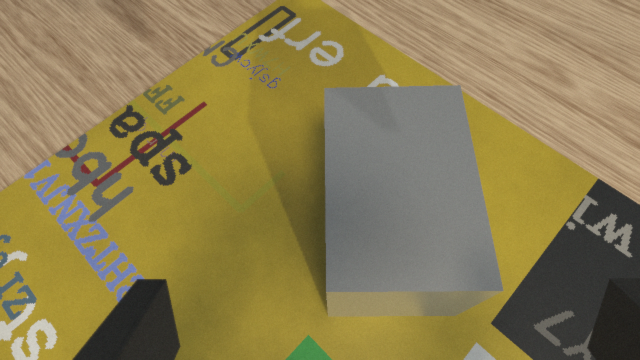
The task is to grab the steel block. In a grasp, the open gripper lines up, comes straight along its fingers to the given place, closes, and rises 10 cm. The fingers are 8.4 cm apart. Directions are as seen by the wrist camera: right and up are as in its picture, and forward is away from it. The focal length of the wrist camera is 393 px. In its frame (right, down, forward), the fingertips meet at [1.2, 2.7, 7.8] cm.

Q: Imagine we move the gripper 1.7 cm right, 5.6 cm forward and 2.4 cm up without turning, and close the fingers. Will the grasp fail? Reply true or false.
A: true

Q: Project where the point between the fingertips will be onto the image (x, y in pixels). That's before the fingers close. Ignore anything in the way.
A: [406, 188]

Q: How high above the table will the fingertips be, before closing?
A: 6.0 cm
